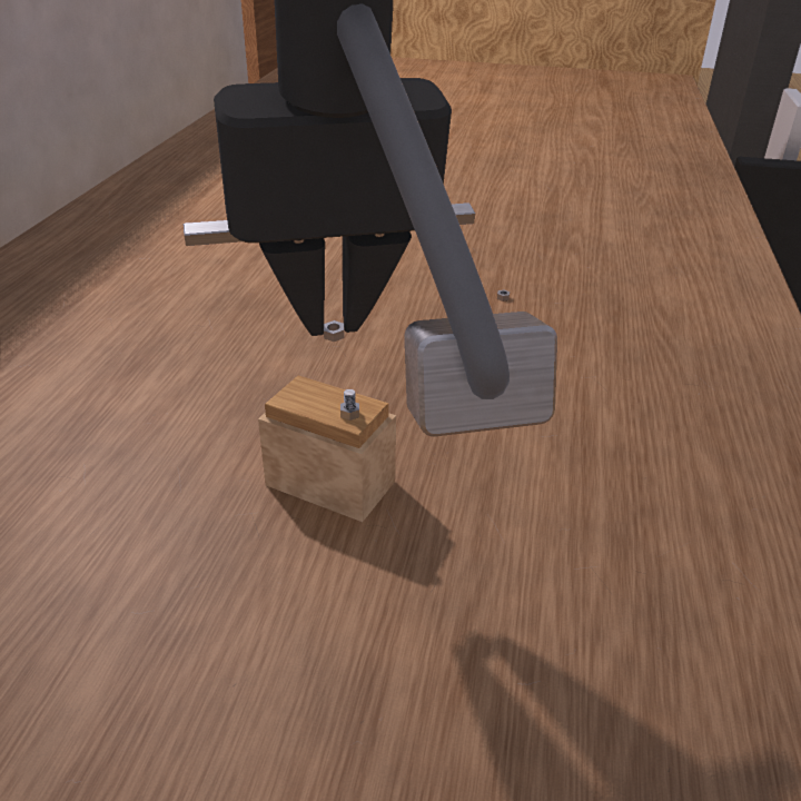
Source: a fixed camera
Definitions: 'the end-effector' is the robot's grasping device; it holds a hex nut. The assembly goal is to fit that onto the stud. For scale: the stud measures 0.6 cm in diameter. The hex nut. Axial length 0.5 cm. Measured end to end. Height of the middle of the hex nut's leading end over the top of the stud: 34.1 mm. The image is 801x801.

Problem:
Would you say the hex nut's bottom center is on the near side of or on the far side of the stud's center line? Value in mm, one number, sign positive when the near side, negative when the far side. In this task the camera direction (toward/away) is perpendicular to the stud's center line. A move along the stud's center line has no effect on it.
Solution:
1.4
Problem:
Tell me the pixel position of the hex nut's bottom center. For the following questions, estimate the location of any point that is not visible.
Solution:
(334, 335)
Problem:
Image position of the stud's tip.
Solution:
(349, 392)
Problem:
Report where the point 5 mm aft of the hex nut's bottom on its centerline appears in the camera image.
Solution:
(333, 327)
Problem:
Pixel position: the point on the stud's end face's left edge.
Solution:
(343, 392)
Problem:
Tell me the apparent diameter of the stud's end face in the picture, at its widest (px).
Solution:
11 px
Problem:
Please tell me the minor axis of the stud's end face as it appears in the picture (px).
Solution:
6 px
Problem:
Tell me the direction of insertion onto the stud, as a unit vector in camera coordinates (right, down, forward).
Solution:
[-0.02, 0.82, 0.57]
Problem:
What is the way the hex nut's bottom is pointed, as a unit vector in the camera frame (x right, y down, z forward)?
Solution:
[0.02, 0.77, 0.64]
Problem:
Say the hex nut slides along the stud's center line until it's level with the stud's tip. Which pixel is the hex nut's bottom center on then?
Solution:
(336, 394)
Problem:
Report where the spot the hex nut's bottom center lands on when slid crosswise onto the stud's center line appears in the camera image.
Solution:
(347, 333)
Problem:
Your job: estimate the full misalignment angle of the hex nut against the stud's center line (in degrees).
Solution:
6°
